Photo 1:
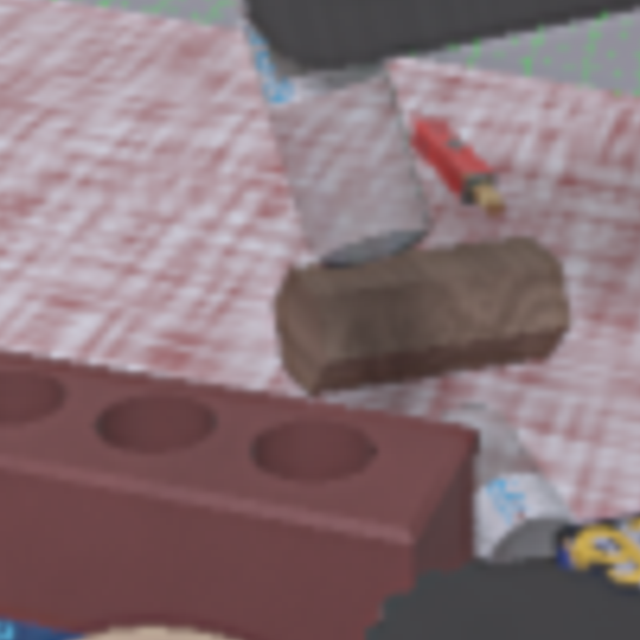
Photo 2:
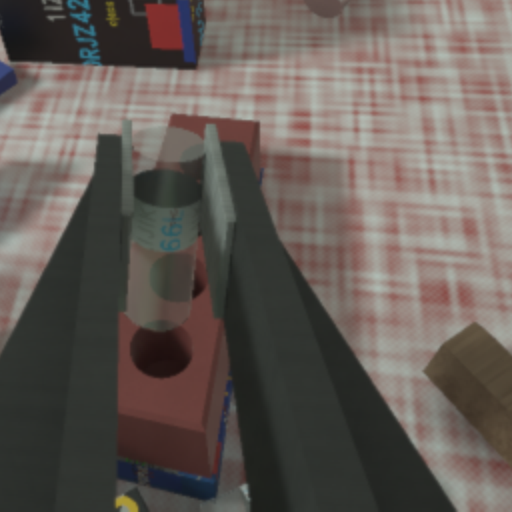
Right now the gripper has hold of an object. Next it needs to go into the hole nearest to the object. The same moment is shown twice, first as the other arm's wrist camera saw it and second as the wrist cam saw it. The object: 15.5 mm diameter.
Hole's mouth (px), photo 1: (312,450)
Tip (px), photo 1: (373,249)
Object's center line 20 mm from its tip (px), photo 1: (328,93)
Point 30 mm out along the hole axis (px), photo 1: (310,234)
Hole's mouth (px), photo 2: (161,348)
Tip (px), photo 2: (155,309)
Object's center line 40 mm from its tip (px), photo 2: (168,152)
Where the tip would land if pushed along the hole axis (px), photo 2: (166,376)
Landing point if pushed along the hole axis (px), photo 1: (372,449)
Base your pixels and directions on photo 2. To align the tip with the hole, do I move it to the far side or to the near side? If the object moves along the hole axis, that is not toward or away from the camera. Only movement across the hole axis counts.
Far side
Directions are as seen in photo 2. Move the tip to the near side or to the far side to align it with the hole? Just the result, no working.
Far side
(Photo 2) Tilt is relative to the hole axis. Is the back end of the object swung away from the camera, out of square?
Yes
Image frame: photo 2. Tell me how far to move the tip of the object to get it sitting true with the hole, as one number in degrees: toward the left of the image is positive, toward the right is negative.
-11°
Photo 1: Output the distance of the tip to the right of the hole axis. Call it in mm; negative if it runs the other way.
7.6
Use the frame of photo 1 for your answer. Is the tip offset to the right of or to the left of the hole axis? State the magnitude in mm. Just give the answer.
Right, 7.6 mm
